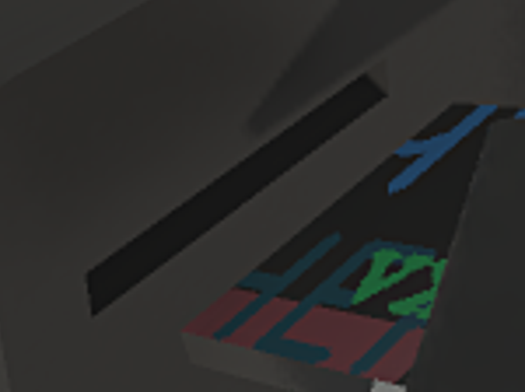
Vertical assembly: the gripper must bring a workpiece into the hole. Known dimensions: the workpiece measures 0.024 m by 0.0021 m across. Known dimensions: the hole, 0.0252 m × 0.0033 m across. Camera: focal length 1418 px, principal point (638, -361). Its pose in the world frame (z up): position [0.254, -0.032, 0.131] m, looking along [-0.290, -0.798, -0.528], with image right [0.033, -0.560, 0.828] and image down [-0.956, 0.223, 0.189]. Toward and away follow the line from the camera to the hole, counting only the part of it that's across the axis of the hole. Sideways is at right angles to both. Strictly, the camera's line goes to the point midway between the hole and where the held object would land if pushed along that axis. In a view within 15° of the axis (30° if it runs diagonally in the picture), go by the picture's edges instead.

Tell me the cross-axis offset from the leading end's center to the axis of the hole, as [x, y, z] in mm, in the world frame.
[0.1, 0.2, 0.0]
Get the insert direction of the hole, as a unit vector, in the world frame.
[0.00, 0.00, -1.00]
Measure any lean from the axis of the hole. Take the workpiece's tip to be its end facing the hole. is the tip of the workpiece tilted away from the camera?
yes
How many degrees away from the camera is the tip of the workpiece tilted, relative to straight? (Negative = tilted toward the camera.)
15°
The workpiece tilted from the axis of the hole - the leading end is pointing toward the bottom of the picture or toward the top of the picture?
Down
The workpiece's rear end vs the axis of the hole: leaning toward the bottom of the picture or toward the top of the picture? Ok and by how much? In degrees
12° up
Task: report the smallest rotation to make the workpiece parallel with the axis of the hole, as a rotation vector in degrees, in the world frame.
[0, -19, 0]
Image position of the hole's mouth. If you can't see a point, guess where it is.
(253, 174)
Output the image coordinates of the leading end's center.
(334, 219)
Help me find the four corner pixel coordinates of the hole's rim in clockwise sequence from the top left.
(85, 273), (386, 56), (388, 95), (92, 318)
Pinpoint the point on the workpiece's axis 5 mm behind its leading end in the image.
(388, 227)
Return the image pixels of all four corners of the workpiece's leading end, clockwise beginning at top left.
(177, 330), (452, 102), (460, 129), (189, 363)
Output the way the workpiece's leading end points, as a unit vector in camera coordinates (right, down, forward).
[-0.79, 0.14, 0.59]
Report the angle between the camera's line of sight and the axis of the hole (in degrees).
52
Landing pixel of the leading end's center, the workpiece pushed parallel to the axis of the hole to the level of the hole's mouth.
(256, 174)
